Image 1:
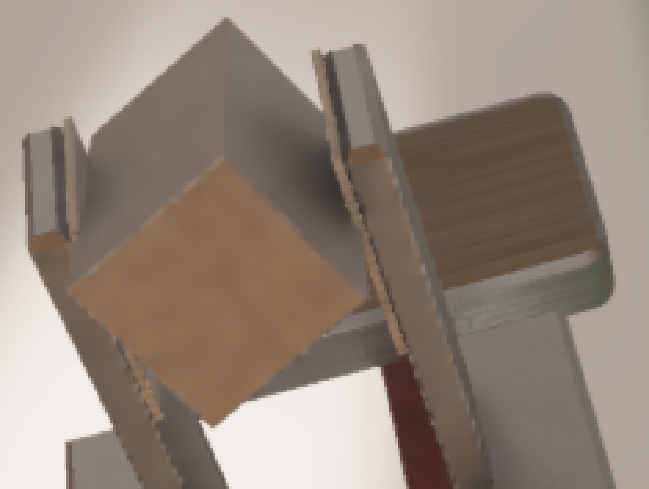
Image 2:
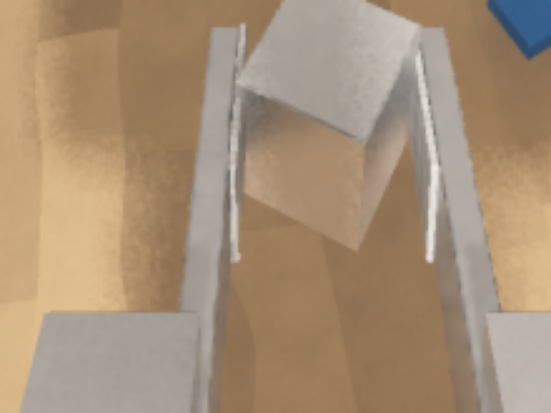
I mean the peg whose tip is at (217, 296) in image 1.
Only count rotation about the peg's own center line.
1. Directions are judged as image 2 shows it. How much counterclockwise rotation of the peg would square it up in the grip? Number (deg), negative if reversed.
+27
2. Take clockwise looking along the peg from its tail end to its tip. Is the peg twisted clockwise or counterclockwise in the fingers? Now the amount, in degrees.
clockwise, 27°
